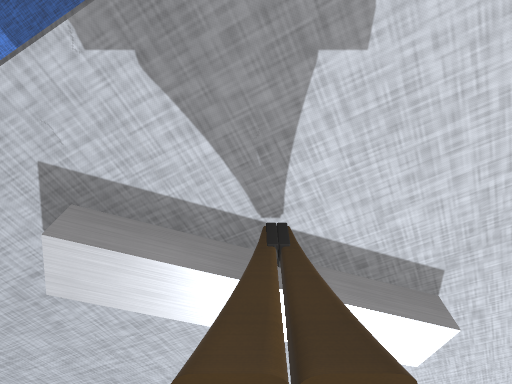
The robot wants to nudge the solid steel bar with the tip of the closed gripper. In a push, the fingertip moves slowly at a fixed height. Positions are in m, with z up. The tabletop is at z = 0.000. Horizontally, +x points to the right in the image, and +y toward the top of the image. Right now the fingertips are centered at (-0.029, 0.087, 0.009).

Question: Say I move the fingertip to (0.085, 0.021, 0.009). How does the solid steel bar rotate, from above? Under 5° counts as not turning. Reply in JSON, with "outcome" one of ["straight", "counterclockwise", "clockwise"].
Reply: {"outcome": "straight"}

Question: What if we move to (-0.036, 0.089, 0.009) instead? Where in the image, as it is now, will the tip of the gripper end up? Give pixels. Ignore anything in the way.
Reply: (261, 229)

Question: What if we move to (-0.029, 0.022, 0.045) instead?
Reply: (275, 377)
